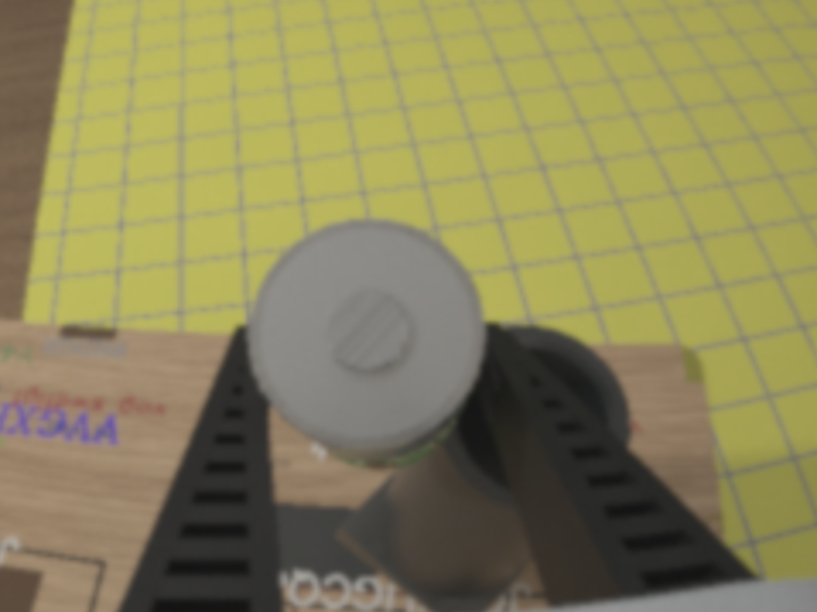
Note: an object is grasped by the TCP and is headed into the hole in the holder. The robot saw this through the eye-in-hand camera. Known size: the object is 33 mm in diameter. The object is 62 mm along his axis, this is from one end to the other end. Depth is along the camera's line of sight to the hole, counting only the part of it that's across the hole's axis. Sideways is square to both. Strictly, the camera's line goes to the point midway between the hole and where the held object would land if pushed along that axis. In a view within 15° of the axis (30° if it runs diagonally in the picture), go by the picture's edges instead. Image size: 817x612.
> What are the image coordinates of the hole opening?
(536, 414)
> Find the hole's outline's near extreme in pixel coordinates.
(504, 481)
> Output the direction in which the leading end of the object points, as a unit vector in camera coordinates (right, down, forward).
[0.19, 0.34, 0.92]
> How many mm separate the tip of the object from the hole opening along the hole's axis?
7 mm
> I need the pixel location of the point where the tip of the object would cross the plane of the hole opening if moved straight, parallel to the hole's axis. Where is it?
(375, 401)
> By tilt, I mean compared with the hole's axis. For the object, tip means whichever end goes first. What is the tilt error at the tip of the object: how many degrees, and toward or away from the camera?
20.4° away from the camera
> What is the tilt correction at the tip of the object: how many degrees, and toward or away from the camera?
20.4° toward the camera
